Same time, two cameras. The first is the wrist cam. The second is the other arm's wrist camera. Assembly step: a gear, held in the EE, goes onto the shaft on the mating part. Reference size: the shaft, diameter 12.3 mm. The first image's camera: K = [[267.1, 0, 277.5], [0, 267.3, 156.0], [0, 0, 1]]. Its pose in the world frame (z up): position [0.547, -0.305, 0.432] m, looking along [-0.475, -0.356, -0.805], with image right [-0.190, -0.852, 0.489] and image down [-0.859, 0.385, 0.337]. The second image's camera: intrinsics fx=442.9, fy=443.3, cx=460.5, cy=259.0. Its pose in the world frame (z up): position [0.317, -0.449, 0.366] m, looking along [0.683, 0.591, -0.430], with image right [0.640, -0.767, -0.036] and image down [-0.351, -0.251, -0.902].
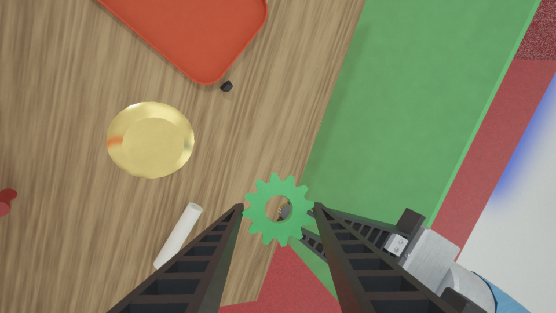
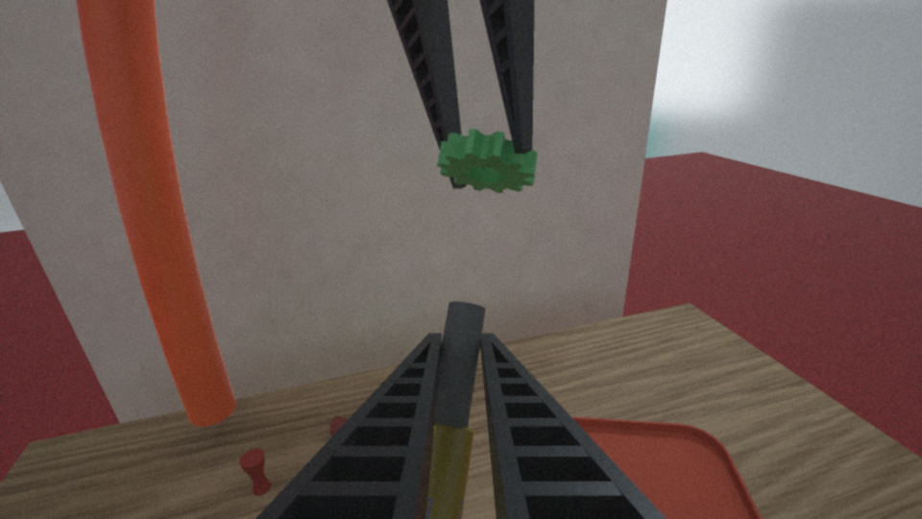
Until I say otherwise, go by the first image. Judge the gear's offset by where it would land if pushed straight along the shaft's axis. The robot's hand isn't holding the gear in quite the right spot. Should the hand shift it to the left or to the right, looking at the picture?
It should shift it to the right.
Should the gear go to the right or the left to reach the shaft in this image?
The right
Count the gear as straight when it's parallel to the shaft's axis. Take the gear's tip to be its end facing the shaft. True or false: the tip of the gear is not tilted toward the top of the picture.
False
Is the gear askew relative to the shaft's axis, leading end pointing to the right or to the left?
left
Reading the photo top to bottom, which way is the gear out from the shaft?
Toward the top
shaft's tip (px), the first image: (289, 213)
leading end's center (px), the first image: (277, 208)
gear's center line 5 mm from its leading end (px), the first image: (278, 208)
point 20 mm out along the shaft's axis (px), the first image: (290, 213)
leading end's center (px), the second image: (485, 175)
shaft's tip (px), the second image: (467, 306)
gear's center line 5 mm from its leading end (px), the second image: (487, 162)
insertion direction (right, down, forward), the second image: [-0.16, 0.95, -0.28]
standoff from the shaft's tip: 53.3 mm
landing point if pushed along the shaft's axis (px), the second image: (463, 310)
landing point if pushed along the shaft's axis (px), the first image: (277, 207)
